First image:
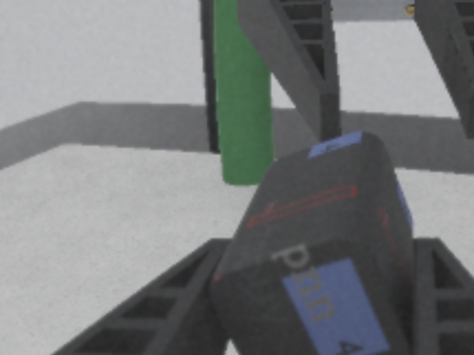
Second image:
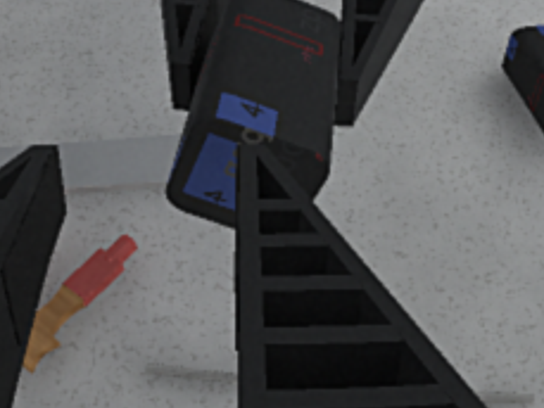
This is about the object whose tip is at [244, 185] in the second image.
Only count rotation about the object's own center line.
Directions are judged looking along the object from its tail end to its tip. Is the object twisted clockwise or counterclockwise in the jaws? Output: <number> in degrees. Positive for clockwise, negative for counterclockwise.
-19

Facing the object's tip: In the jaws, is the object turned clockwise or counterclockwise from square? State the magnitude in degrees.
Clockwise, 19°

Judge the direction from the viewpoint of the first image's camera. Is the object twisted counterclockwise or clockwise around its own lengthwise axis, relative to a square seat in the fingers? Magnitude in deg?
Counterclockwise, 19°
